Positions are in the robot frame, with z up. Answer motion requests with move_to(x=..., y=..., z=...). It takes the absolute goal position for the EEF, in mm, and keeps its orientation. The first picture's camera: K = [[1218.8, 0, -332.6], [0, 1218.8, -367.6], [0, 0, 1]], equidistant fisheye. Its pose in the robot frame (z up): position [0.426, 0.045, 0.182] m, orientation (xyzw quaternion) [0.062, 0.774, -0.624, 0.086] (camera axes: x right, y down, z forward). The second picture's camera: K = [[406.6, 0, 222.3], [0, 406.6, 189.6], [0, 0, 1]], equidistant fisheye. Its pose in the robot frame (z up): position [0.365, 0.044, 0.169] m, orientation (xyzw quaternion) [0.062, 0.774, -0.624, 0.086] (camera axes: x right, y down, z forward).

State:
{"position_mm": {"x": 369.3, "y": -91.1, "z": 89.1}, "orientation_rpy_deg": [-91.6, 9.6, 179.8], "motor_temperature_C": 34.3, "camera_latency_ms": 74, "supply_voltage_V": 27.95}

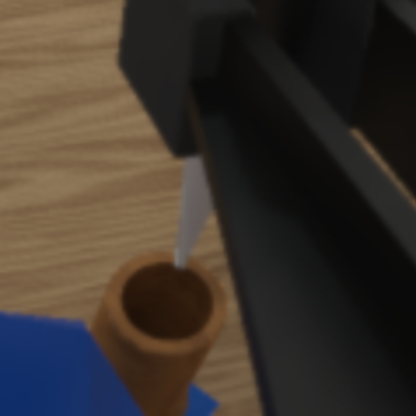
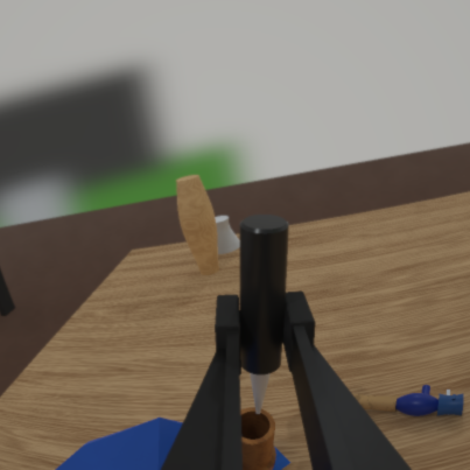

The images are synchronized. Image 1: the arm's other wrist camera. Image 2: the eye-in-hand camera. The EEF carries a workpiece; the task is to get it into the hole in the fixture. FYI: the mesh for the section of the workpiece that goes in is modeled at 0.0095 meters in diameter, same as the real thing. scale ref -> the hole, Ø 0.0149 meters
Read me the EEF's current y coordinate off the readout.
-91.1 mm

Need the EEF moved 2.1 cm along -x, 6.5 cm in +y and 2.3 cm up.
move_to(x=348.3, y=-26.1, z=112.1)

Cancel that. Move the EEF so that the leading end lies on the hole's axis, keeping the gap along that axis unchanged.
move_to(x=372.0, y=-86.5, z=88.4)
